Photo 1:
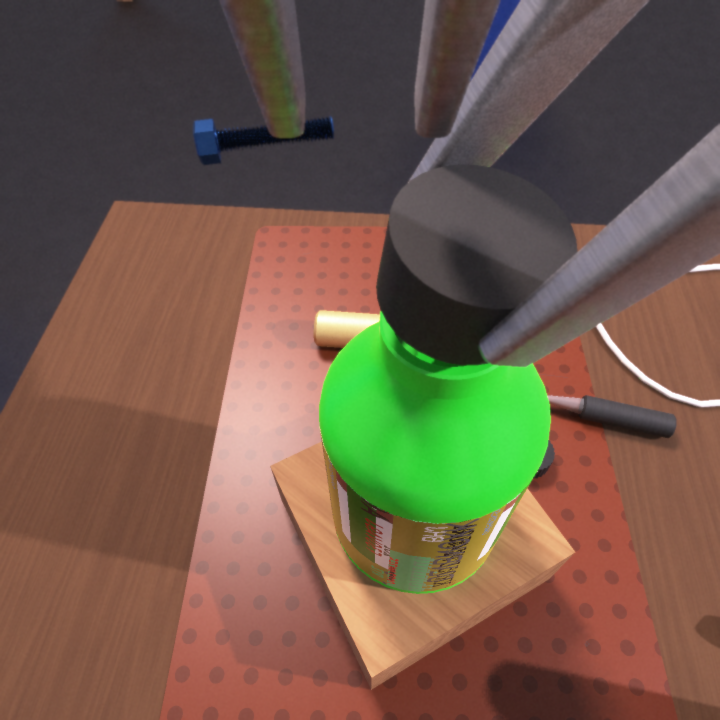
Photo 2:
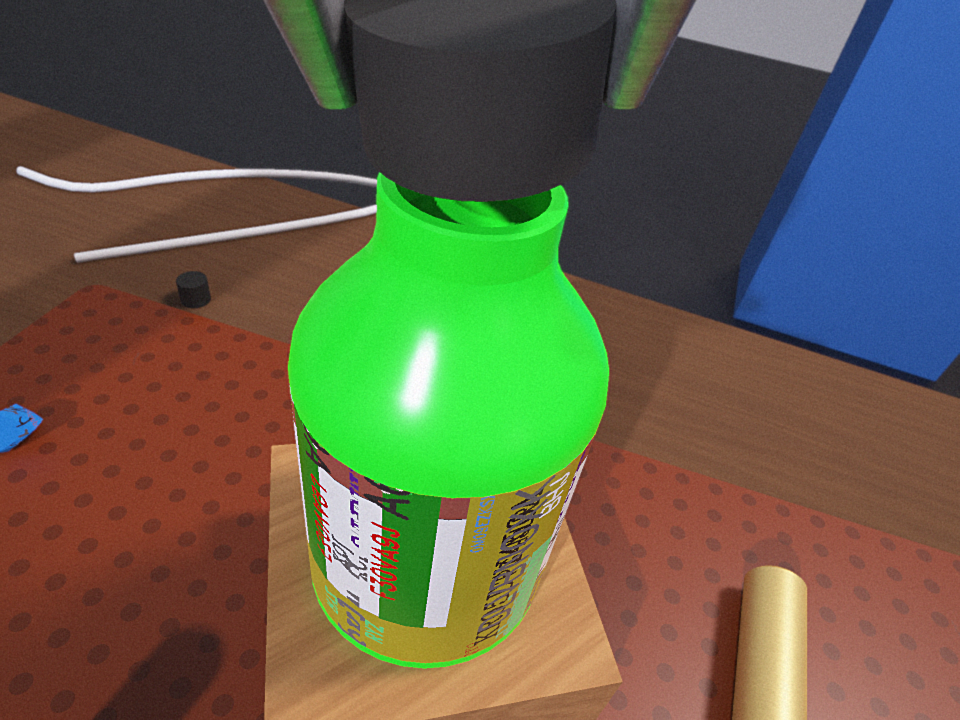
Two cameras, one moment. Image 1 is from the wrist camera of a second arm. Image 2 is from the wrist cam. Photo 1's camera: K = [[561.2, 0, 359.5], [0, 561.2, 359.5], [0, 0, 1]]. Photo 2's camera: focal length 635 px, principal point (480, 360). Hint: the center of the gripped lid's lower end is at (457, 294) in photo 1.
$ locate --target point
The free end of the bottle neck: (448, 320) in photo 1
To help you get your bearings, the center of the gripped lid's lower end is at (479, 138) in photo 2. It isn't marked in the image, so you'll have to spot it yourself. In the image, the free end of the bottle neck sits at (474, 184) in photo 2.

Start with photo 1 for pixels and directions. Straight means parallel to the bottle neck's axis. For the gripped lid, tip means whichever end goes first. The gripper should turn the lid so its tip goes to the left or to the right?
So the tip goes to the right.
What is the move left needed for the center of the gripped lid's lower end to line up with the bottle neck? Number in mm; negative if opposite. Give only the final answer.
1
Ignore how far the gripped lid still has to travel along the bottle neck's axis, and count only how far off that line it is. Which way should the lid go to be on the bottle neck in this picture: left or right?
left
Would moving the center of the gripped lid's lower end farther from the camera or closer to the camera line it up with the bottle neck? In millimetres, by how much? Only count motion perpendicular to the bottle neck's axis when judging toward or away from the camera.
0 mm
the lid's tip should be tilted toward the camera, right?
yes
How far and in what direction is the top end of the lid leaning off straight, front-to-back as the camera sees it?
4° toward the camera
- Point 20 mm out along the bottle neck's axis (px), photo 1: (458, 267)
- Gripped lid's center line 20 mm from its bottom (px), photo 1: (479, 241)
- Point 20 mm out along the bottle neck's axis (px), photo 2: (487, 79)
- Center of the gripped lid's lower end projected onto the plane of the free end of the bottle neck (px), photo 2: (473, 187)
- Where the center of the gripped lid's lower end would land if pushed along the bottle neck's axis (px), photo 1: (452, 319)
